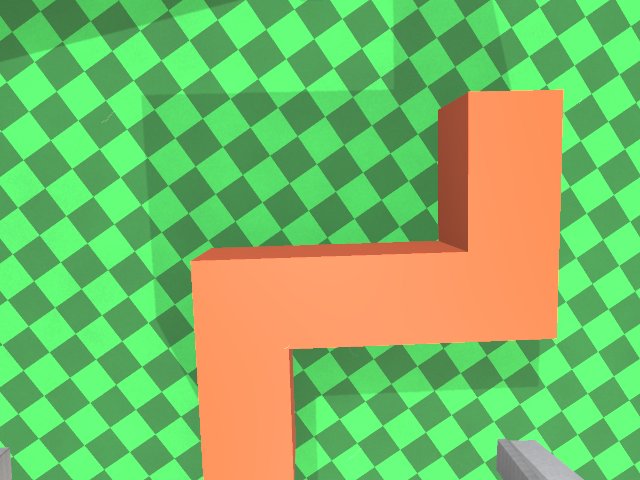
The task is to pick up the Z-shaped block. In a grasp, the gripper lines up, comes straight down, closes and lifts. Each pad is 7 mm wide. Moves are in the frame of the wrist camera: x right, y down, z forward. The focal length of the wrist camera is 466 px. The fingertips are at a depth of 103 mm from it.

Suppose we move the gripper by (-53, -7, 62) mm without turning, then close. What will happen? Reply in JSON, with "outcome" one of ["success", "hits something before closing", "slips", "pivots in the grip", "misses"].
{"outcome": "hits something before closing"}

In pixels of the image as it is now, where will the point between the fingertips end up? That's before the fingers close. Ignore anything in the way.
(131, 355)

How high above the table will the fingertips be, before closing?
6 mm

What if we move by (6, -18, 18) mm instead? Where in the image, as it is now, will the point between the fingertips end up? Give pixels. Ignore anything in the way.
(289, 355)

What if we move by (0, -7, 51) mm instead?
(279, 363)

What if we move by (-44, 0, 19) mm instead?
(100, 423)

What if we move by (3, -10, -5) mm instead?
(270, 419)

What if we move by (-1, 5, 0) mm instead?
(256, 478)
